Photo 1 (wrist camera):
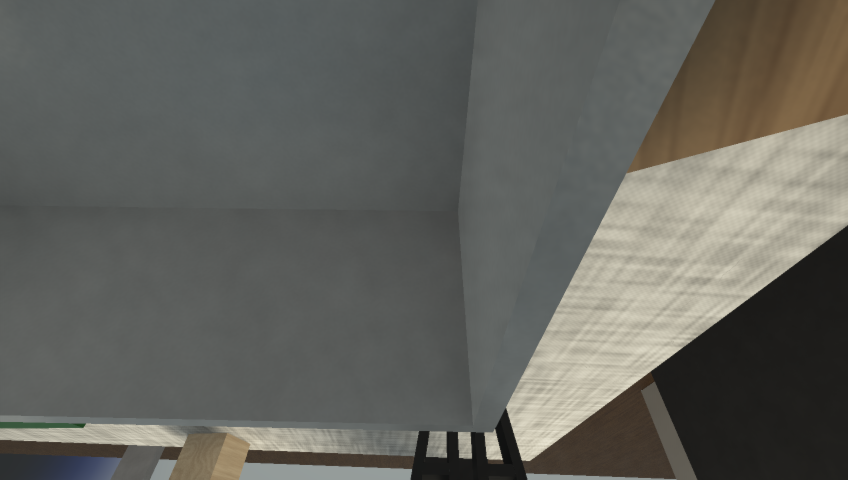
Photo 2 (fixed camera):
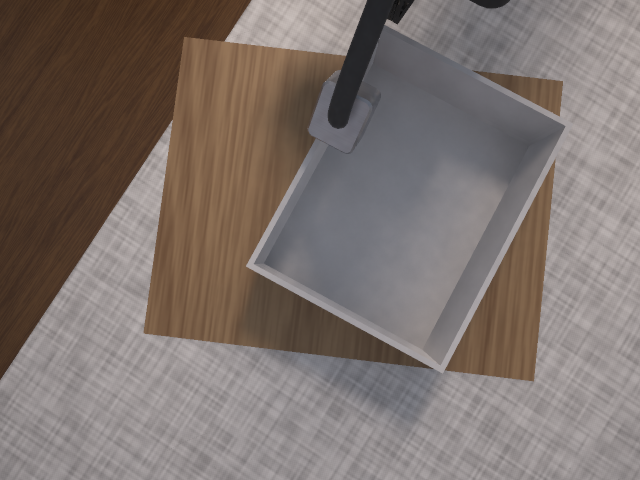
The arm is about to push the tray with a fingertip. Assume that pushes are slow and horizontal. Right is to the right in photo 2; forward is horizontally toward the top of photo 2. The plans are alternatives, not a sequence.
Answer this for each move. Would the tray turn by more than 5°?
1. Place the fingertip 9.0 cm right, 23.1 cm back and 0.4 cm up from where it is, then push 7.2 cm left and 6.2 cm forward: No
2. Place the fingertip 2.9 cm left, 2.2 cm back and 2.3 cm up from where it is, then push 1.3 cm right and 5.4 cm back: Yes
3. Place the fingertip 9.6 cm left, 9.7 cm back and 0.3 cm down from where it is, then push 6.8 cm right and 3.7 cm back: No
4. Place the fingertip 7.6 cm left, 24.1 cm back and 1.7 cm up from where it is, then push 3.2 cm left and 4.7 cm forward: Yes
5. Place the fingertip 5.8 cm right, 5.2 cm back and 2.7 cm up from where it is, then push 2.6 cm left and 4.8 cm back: No
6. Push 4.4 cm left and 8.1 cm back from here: Yes
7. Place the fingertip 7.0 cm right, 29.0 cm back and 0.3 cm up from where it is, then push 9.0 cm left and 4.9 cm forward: Yes
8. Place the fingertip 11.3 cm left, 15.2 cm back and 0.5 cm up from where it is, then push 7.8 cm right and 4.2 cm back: Yes
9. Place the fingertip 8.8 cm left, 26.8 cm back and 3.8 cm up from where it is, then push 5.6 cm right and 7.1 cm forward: No
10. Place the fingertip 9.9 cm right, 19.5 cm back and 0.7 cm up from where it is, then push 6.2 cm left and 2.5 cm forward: No
